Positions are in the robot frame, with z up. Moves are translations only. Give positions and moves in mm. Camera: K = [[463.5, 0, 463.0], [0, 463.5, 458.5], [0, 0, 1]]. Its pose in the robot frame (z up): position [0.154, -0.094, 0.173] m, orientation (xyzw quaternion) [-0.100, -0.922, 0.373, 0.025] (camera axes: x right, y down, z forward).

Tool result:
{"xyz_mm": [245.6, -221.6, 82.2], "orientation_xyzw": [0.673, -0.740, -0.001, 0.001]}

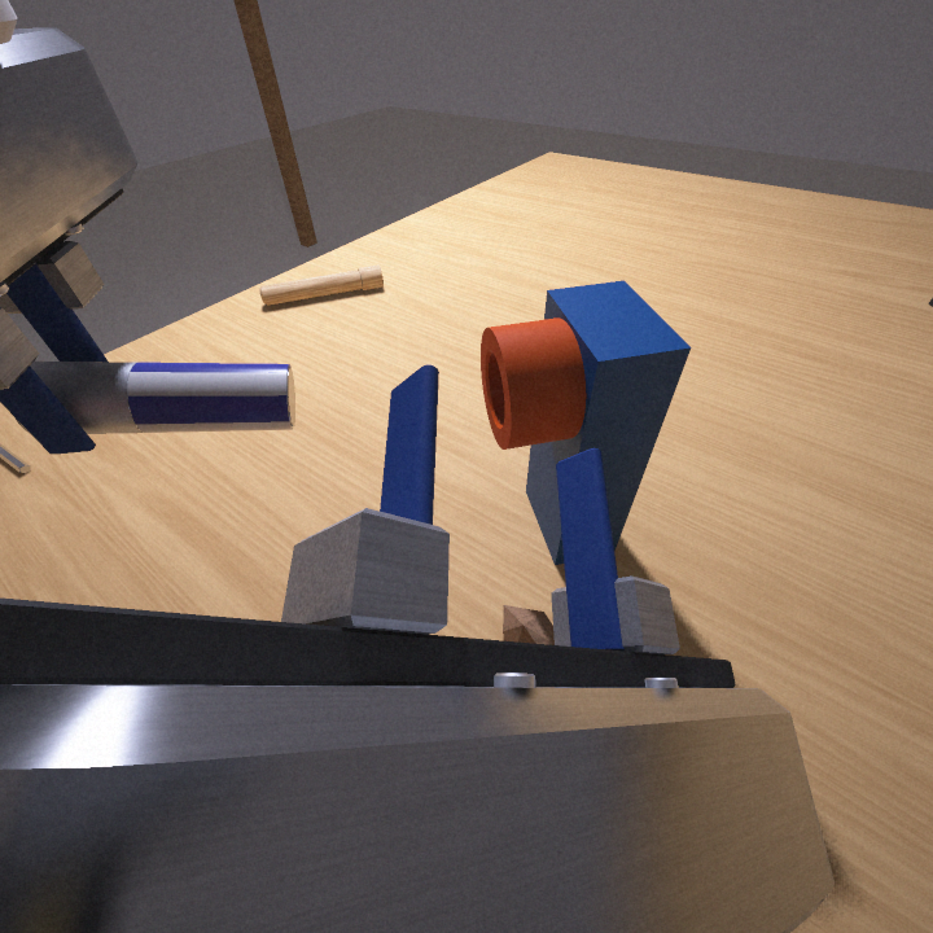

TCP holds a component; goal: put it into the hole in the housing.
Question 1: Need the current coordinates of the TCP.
[245.6, -221.6, 82.2]
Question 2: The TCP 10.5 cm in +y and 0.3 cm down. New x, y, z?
[245.6, -116.6, 79.2]
